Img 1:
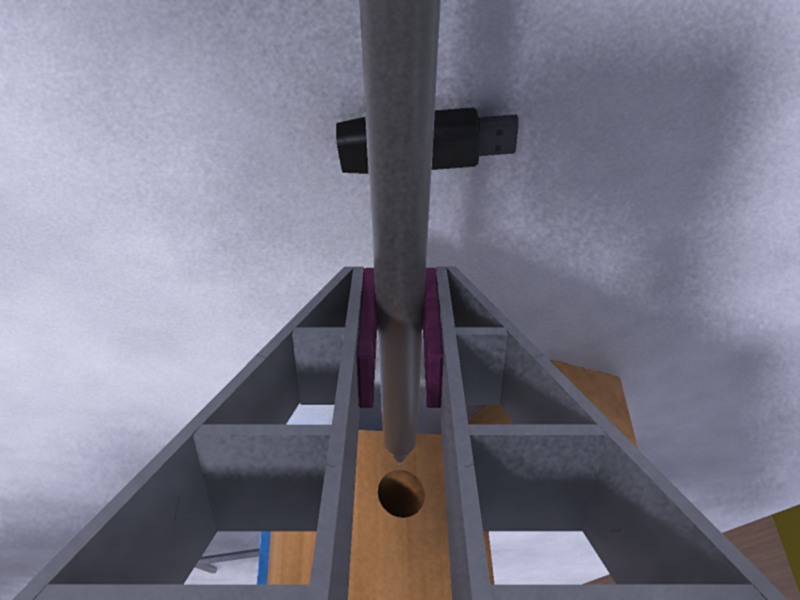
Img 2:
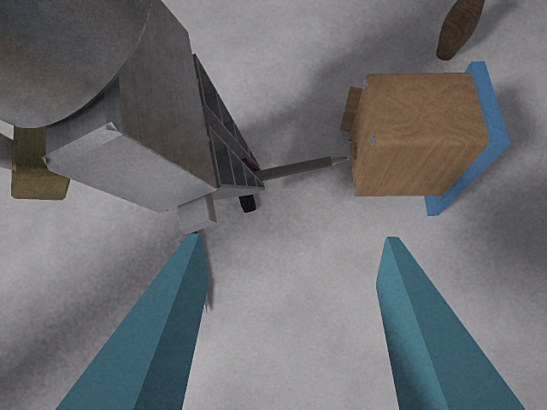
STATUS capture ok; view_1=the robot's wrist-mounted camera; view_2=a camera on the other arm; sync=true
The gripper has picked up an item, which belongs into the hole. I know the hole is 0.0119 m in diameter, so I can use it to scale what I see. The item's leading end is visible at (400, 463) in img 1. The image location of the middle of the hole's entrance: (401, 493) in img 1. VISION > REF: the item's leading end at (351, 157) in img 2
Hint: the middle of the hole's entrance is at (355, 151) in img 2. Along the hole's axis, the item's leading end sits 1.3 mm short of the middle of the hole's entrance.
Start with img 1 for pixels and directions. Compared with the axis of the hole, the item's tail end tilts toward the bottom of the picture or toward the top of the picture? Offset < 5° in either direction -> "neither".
neither

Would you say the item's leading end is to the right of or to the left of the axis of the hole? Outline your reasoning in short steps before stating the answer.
Leading end at (400, 463), hole at (401, 493)
Gap along the axis ≈ 1.3 mm
Pushed straight in, it lands at (398, 465)
Its miss has a component of 2.5 px to the left
Scale that way ≈ 3.94 px/mm
Offset = 2.5 / 3.94 = 0.6 mm
So: Left

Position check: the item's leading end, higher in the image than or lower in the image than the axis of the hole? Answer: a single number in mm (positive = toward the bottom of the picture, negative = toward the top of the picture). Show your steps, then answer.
Leading end at (400, 463), hole at (401, 493)
Gap along the axis ≈ 1.3 mm
Pushed straight in, it lands at (398, 465)
Its miss has a component of 27.8 px toward the top of the picture
Scale that way ≈ 3.92 px/mm
Offset = 27.8 / 3.92 = 7.1 mm
So: -7.1

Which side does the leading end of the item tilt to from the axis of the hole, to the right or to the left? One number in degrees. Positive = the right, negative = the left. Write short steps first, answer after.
Leading end at (400, 463)
50 mm back along its center line: (400, 369)
If it were straight, that would be at (459, 368)
The difference has a component of 58.2 px to the left
At about 5.16 px/mm, that's 58.2 / 5.16 = 11.3 mm
Its tail end leans asin(11.3 / 50) = 13° that way, so its leading end points to the right
So: 13
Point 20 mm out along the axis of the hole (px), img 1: (421, 464)
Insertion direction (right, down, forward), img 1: [-0.23, 0.56, 0.80]
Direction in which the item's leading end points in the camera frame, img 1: [0.00, 0.56, 0.83]
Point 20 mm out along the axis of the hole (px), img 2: (325, 151)
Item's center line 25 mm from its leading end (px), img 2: (317, 164)
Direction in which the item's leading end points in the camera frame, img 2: [0.98, -0.21, 0.07]
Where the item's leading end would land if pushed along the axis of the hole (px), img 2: (353, 157)

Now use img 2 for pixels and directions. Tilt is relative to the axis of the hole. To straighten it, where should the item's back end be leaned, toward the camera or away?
It should be leaned away from the camera.

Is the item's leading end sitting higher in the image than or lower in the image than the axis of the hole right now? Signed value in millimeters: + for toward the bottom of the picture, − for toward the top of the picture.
4.1

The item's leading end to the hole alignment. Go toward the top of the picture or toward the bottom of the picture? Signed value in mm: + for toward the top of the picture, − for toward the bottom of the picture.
4.1
